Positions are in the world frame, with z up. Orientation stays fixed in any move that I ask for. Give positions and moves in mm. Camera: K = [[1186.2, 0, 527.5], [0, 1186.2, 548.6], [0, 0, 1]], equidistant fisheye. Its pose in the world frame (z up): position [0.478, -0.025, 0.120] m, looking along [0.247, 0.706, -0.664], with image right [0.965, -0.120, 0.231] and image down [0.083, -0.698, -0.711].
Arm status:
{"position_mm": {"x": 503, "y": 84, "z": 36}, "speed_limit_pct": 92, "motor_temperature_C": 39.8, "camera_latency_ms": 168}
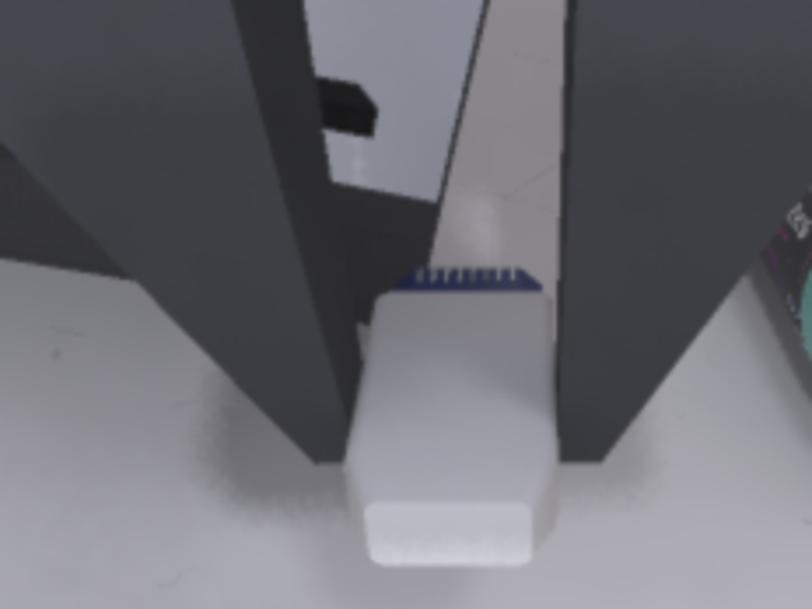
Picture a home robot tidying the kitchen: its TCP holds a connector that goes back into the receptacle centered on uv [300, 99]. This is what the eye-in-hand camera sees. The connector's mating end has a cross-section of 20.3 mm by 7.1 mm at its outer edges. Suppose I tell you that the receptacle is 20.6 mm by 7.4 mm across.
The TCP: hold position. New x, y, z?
{"x": 503, "y": 84, "z": 36}
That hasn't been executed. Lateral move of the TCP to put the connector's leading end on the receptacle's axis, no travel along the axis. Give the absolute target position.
{"x": 477, "y": 88, "z": 57}
